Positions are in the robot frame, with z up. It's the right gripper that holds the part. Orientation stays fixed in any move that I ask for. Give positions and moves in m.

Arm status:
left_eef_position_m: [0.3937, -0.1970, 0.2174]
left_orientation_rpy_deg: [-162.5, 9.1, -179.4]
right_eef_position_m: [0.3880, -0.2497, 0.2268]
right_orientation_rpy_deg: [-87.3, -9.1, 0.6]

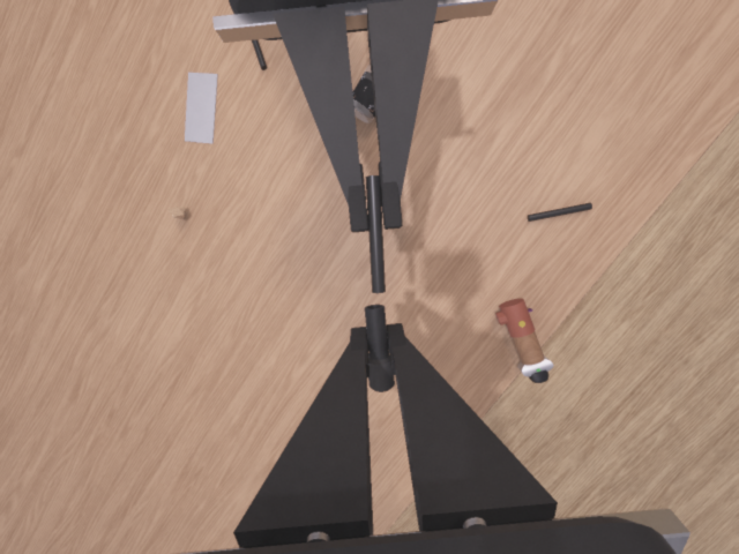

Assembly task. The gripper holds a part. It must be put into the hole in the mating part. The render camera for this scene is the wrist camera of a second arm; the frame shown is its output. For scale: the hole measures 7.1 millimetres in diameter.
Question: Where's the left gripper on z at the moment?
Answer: 0.2174 m
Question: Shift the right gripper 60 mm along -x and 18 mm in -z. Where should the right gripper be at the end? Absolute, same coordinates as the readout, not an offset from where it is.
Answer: [0.3280, -0.2497, 0.2088]
